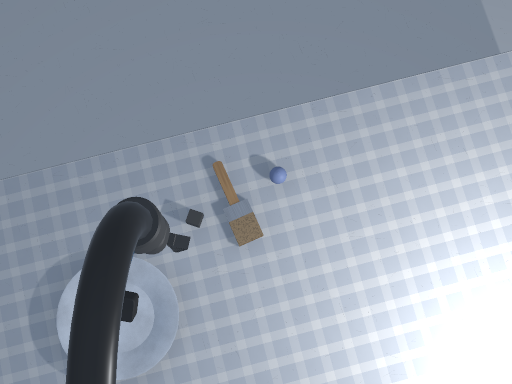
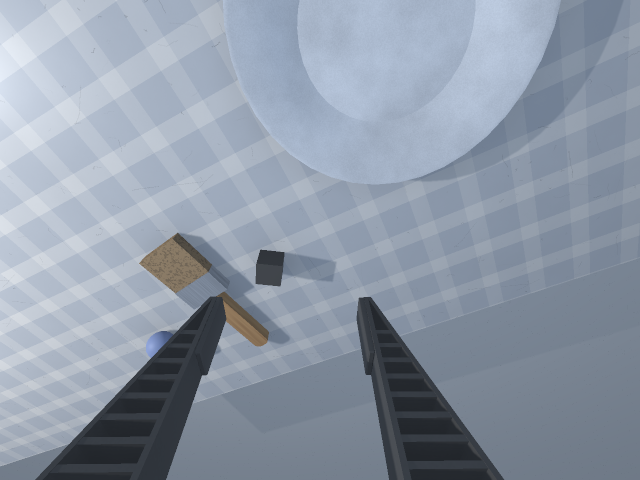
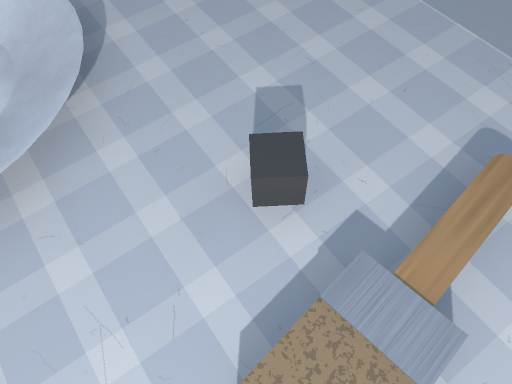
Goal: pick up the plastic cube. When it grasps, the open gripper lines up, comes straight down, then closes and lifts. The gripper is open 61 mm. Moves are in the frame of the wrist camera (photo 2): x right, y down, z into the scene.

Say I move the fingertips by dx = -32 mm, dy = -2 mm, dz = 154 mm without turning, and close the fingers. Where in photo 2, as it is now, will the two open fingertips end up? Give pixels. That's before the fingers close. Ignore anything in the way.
[241, 269] and [304, 270]

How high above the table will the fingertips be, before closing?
12 mm

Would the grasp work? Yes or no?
Yes
